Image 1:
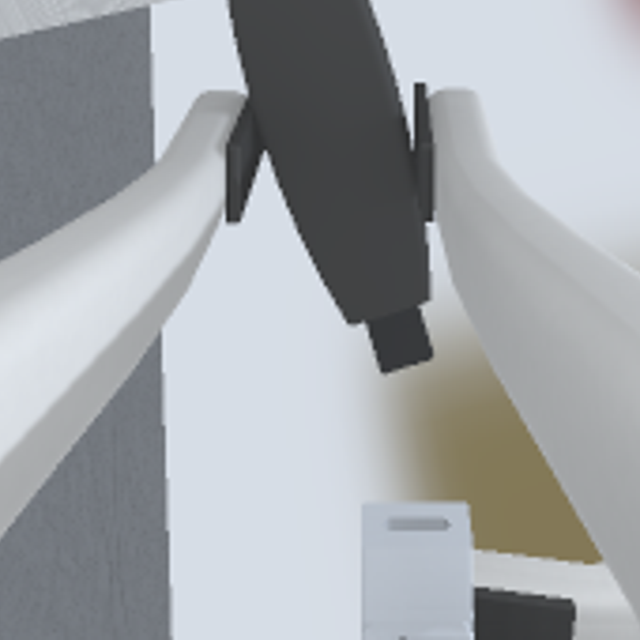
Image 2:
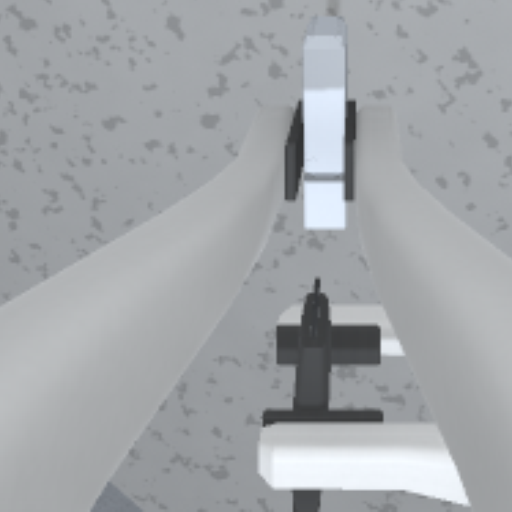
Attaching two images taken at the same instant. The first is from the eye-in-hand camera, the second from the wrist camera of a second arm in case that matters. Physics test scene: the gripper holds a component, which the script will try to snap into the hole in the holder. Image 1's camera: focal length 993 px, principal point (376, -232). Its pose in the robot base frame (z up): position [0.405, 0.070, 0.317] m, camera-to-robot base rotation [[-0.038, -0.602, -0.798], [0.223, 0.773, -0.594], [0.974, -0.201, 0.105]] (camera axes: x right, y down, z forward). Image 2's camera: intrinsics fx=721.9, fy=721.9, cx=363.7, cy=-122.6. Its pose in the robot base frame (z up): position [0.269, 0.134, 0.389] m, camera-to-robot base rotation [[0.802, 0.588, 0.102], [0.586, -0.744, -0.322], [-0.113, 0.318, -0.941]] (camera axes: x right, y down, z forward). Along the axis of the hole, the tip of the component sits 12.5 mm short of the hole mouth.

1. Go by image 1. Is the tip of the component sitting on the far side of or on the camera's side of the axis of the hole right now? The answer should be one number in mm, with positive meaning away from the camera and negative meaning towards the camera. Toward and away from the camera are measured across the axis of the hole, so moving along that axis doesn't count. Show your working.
Image 1: tip at (407, 364), hole at (416, 524)
Image 2: tip at (316, 293), hole at (326, 206)
Let g be the gap along the axis, d the offset away from image 1's camera, and s the offset to the right in image 1
s ≈ -0.6 mm
In image 1 it looks 10.9 mm out along the axis: 0.8 g + 0.6 d = 10.9
In image 2 it looks -1.5 mm across the axis (right is positive): -1.0 d - 0.04 s = -1.5
Solving: g = 12.5 mm, d = 1.5 mm
=> +1.5
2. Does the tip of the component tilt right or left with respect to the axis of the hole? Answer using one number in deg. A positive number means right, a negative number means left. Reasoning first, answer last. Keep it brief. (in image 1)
Tip at (407, 364)
30 mm back along its center line: (305, 26)
If it were straight, that would be at (404, 15)
The difference has a component of 100.1 px left
At about 11.46 px/mm, that's 100.1 / 11.46 = 8.7 mm
Its rear end leans asin(8.7 / 30) = 17° that way, so its tip points right
=> +17
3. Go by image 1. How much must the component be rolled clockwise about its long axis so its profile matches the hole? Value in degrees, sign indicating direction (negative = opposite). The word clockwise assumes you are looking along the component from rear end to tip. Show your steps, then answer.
Across its tip, its midline runs from (381, 373) to (434, 356)
Matched to the hole, that would run from (381, 373) to (434, 356)
So it's rolled about 0°
=> 0
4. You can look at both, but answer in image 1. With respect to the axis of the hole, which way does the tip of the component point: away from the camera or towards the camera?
towards
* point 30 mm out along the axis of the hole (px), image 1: (412, 168)
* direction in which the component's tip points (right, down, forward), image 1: [0.30, 0.95, -0.07]
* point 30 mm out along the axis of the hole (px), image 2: (328, 416)
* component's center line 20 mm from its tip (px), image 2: (312, 388)
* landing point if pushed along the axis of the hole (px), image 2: (315, 204)
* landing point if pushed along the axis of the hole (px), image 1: (409, 511)
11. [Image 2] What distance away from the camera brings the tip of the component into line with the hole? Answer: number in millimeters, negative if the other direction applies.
-0.6
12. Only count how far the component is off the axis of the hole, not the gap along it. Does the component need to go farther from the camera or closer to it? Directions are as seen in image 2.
Closer to the camera, by 0.6 mm.
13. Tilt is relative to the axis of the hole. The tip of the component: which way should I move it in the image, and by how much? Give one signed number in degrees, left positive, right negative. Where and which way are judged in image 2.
2°
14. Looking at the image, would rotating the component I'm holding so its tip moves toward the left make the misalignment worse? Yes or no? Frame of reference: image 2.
No
